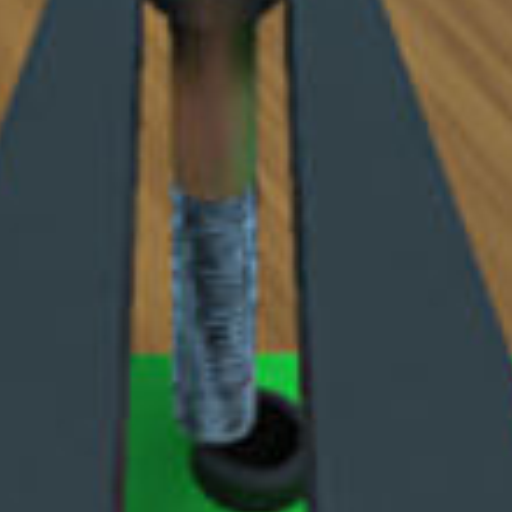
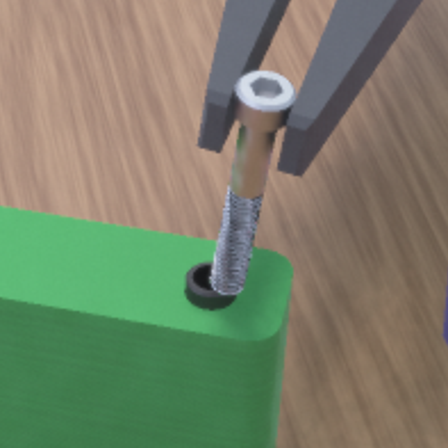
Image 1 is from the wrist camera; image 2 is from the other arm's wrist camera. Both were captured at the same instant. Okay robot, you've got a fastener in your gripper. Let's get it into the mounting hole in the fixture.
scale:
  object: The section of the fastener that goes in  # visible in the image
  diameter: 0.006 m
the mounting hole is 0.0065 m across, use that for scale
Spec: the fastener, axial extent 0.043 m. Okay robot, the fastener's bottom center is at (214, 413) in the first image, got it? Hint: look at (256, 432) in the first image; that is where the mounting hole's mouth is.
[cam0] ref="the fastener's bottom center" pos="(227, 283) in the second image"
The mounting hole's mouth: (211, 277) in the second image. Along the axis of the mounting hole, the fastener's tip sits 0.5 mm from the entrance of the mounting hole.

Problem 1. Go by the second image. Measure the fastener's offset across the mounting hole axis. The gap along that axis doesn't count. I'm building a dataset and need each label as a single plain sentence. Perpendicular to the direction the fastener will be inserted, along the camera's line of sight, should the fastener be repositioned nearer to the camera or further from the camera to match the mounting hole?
It should be repositioned further from the camera.
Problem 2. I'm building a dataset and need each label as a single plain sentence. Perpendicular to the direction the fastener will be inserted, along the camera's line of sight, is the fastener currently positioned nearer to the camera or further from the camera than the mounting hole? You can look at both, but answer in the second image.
It is positioned nearer to the camera.
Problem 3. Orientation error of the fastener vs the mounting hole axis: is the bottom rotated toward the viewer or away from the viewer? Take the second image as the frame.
Away
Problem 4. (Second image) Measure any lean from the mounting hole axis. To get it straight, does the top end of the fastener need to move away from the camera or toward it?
Away
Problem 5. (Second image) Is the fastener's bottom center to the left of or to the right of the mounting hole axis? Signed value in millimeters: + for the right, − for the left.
2.7
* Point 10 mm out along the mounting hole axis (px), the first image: (273, 336)
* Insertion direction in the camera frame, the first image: [-0.10, 0.85, 0.52]
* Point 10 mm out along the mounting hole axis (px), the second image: (213, 233)
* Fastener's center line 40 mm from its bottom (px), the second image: (263, 104)
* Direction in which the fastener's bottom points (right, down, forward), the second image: [-0.06, 0.72, 0.70]
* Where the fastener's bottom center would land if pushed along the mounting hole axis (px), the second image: (227, 285)
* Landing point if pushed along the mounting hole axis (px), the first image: (213, 417)
